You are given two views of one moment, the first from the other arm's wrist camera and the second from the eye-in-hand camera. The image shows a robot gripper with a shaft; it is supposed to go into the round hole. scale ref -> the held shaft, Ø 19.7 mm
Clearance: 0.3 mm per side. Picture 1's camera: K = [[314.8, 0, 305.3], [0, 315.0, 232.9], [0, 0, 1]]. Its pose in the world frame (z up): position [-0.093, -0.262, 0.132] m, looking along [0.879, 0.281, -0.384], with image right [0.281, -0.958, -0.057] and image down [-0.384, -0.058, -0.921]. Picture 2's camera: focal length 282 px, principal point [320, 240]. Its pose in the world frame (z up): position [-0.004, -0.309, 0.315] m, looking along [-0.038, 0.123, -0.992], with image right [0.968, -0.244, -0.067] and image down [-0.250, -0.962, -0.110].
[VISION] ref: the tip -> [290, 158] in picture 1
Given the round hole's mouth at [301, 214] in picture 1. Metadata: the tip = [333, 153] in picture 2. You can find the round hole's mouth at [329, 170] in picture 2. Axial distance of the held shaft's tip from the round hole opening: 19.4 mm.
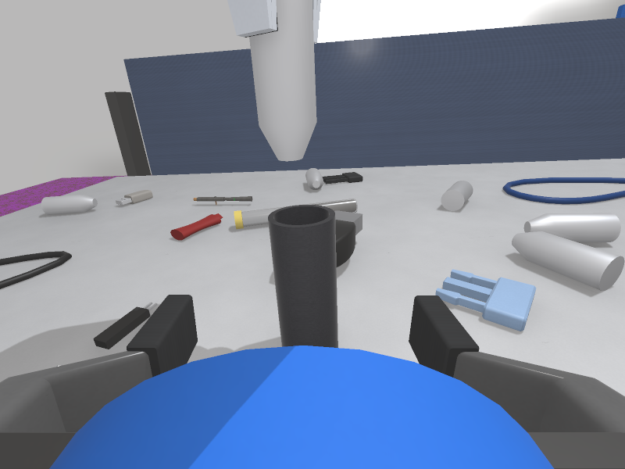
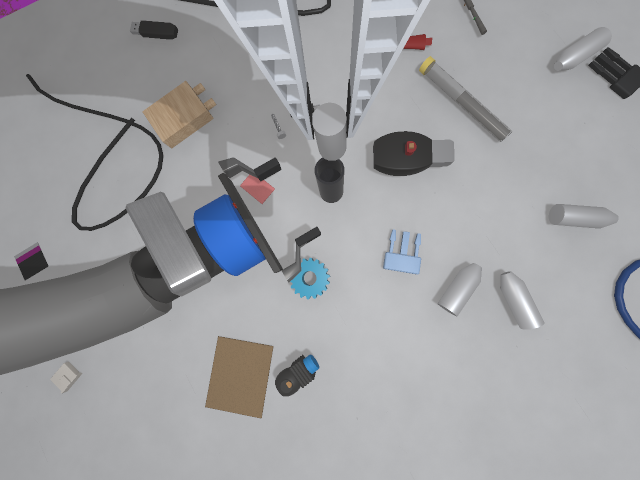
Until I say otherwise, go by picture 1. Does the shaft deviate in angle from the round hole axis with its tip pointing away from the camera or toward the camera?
Away
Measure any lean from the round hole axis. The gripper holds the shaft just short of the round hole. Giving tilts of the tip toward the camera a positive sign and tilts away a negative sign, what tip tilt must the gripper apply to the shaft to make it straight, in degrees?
+2°
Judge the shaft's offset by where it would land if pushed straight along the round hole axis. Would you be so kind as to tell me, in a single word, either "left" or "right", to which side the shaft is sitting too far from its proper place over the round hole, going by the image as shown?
left
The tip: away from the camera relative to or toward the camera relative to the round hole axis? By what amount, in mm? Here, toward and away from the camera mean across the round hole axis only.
6 mm away
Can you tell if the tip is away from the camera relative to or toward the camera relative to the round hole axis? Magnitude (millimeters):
6 mm away
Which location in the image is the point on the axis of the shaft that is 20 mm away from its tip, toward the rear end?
[286, 97]
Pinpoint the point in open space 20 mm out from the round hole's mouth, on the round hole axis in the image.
[297, 159]
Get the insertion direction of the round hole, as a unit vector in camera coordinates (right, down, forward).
[0.06, 0.92, 0.38]
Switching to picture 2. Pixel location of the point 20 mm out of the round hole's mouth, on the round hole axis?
[328, 160]
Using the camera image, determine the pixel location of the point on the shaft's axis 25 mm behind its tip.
[331, 138]
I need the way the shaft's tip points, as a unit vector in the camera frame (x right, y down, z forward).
[0.09, 0.09, 0.99]
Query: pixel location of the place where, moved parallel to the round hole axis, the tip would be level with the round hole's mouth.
[333, 163]
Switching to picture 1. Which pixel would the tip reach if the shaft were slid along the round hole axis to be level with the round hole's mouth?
[294, 210]
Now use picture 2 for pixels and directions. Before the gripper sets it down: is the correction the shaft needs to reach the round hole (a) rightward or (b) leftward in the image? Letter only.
b
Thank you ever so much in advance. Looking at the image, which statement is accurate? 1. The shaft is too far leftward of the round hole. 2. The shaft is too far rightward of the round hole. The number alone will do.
2
